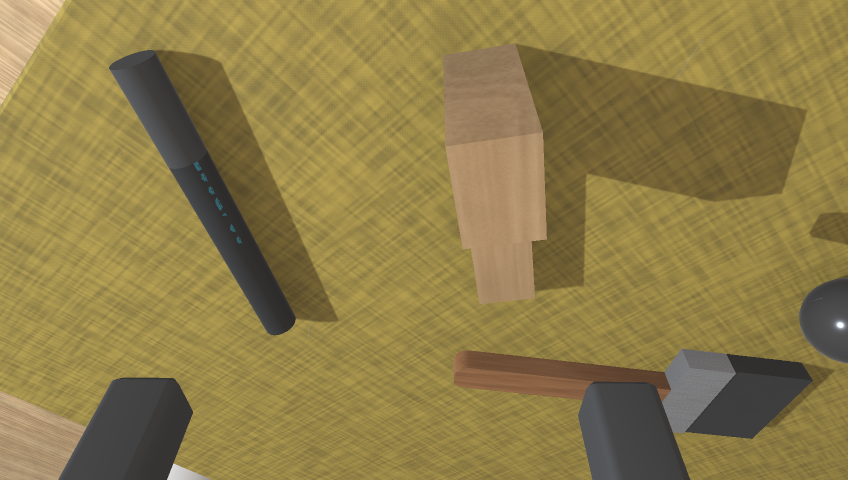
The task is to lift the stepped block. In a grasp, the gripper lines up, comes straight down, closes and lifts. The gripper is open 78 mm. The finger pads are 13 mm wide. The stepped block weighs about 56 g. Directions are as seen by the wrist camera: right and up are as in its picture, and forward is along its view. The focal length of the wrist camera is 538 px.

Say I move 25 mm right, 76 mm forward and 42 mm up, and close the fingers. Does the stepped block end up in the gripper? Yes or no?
Yes
